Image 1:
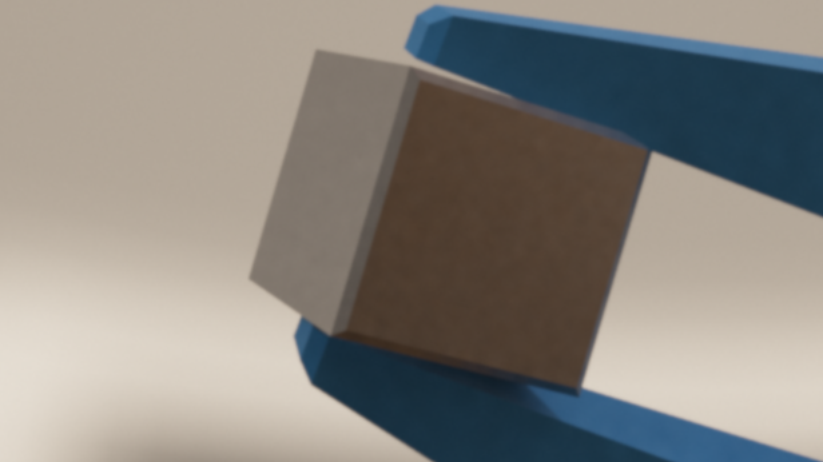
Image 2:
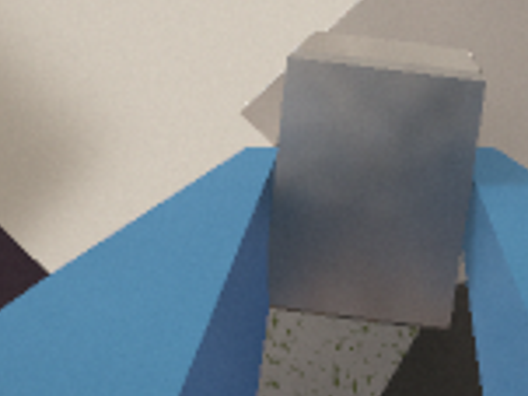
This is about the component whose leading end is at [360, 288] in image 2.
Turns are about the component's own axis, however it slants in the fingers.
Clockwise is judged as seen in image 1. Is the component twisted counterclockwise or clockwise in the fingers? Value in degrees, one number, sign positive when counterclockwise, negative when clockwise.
3
